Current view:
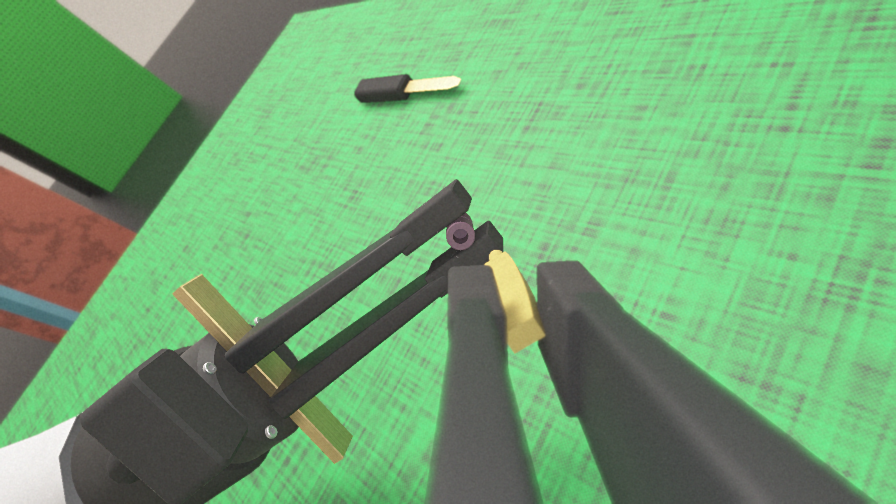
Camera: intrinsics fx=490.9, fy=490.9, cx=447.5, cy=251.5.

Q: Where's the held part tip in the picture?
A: (496, 257)
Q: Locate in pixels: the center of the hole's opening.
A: (460, 236)
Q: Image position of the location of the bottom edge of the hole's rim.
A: (460, 243)
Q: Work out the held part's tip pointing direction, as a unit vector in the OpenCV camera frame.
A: [0.01, -0.25, 0.97]
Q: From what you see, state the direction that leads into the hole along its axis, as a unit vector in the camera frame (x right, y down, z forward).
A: [0.01, -0.25, 0.97]
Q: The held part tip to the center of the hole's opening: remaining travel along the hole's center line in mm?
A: Unclear from nearly end-on: probably 3 to 21 mm. A look from the side would settle it.
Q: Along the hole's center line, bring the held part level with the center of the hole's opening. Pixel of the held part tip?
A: (493, 248)
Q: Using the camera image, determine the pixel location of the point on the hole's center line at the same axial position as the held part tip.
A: (461, 243)
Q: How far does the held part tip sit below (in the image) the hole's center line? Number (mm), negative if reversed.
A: 4.3
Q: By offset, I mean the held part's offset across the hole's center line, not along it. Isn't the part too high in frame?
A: No
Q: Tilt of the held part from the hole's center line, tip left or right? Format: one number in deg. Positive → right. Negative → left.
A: 0
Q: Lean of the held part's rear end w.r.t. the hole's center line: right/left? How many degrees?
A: 0°
